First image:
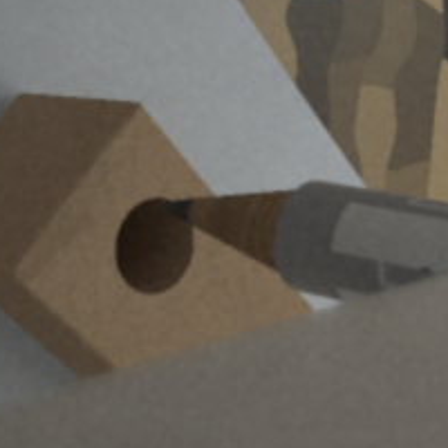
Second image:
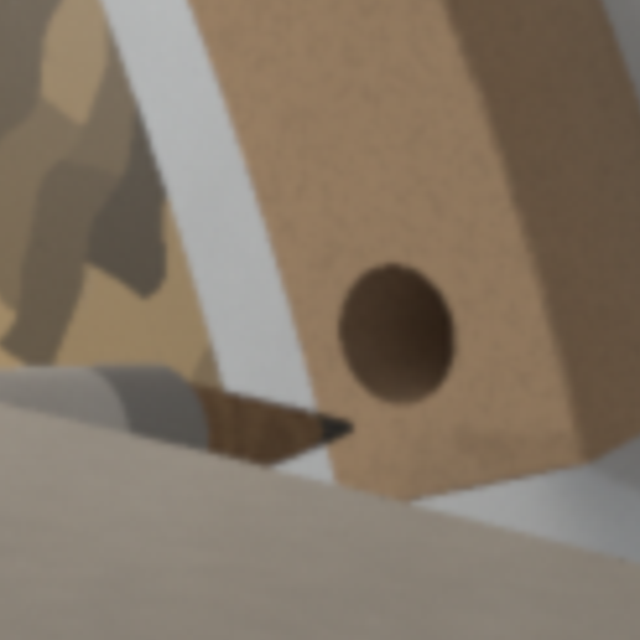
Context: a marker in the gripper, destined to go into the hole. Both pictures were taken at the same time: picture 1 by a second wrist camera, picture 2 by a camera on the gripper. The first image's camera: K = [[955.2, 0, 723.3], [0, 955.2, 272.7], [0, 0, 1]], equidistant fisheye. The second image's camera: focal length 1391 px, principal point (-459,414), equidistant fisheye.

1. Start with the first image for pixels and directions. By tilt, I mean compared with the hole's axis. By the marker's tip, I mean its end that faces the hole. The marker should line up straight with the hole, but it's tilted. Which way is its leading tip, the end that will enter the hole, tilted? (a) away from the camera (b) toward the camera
b
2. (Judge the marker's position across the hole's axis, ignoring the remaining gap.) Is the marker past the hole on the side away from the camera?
No
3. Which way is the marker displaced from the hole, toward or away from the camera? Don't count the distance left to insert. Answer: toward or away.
toward
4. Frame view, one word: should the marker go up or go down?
down
